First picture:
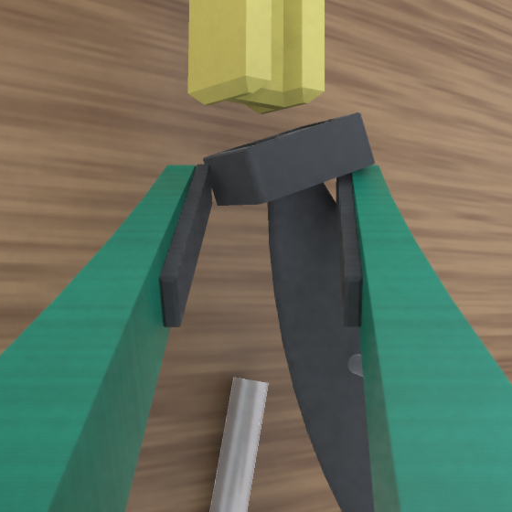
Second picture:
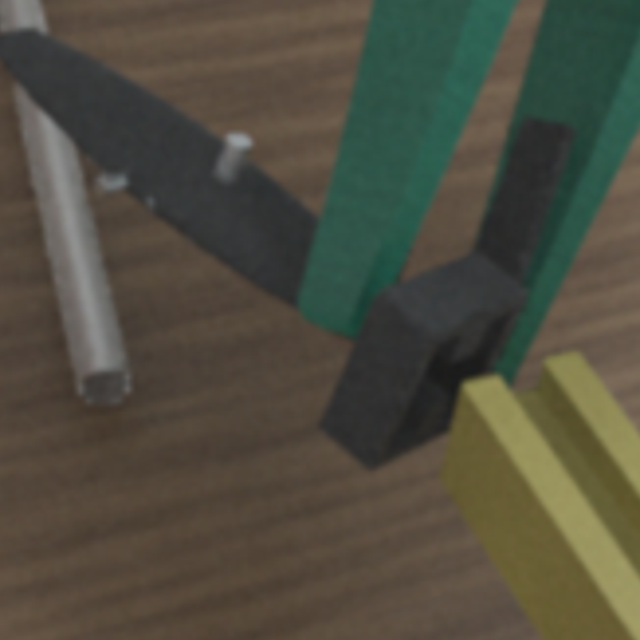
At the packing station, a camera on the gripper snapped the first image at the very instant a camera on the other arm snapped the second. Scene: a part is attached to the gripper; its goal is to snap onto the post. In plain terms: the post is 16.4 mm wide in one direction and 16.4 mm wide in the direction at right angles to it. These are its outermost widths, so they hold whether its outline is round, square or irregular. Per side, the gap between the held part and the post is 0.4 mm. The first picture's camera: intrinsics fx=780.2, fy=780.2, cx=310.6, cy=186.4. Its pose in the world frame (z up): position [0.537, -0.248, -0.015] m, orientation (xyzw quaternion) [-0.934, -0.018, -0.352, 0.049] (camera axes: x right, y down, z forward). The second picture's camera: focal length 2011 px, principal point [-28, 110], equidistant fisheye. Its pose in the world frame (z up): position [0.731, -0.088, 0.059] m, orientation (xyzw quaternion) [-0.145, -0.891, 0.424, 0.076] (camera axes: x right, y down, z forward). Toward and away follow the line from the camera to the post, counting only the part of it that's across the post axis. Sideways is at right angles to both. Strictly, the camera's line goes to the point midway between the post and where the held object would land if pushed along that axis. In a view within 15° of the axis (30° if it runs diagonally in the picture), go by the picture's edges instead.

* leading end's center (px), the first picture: [278, 135]
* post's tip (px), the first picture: [255, 104]
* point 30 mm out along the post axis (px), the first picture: [254, 283]
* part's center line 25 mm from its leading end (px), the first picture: [320, 273]
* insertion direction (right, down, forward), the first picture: [0.00, -0.99, 0.10]
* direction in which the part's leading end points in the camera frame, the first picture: [-0.29, -0.95, -0.10]
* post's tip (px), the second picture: [499, 403]
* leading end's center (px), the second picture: [450, 381]
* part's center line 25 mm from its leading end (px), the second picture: [306, 267]
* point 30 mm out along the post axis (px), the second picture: [388, 245]
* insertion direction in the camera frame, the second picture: [0.32, 0.60, -0.73]
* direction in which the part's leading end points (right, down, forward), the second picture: [0.63, 0.52, -0.57]
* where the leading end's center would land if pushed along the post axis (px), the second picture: [469, 409]
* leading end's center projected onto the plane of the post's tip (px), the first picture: [278, 107]
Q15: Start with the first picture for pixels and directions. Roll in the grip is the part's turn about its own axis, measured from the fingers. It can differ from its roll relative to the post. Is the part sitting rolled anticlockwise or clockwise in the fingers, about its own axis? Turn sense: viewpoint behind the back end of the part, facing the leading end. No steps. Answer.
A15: clockwise
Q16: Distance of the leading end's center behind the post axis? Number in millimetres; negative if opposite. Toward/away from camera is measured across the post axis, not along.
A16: 2.2
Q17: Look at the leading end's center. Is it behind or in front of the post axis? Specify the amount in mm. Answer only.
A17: behind, 2.2 mm
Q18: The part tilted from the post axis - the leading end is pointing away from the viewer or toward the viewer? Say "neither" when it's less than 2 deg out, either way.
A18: toward
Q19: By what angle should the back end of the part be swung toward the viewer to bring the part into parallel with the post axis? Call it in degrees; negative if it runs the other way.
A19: 11
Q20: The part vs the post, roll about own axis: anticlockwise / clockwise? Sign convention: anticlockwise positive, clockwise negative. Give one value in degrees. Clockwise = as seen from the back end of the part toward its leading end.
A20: 16
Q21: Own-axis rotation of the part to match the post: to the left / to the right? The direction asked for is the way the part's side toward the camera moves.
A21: right
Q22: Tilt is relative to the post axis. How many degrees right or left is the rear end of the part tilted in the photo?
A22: 17° right.
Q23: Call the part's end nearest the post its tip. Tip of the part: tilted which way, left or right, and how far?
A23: 17° to the left
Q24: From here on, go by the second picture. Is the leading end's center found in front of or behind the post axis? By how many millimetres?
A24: in front, 3.0 mm
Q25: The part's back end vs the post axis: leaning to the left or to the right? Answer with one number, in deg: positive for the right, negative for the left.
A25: -16
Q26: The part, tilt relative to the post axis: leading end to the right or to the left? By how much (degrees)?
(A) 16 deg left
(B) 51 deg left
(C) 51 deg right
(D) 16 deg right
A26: D
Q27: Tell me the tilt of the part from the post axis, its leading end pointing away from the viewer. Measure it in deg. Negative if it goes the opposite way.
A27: 13
